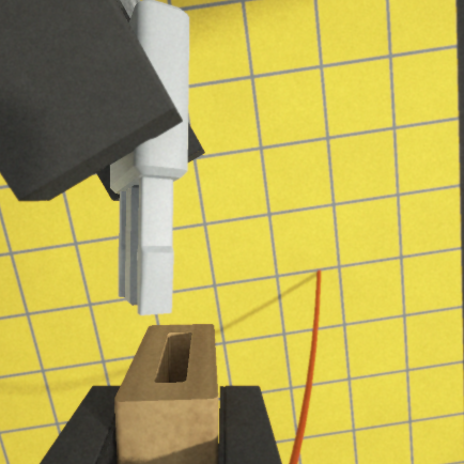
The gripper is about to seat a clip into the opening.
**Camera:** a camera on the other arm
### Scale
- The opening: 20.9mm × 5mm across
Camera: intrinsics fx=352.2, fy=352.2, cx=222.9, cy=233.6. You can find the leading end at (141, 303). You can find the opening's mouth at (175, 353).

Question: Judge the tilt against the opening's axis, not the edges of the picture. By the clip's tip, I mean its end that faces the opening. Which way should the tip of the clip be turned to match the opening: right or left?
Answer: Right

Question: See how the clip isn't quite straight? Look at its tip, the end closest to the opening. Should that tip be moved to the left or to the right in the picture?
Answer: Right

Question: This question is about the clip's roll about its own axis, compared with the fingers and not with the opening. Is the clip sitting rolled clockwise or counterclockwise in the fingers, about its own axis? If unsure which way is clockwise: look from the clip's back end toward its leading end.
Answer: Counterclockwise

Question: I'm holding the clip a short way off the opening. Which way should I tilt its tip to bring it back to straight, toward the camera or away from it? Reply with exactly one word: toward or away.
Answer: away

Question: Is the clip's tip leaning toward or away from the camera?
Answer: It's leaning toward the camera.

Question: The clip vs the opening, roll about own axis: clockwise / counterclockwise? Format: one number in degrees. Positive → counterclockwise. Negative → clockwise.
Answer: 23

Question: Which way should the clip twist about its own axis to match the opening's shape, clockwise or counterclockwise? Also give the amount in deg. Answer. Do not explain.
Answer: Clockwise, 23 degrees

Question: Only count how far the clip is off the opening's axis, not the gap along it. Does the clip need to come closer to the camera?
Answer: No.

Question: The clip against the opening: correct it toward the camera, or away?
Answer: away
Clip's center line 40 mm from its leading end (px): (145, 59)
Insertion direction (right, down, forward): [0.01, 1.00, 0.09]
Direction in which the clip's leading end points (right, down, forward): [-0.01, 1.00, -0.02]
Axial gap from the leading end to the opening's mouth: 11 mm
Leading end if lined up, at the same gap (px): (174, 293)
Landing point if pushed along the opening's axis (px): (143, 369)
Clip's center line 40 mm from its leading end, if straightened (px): (133, 45)
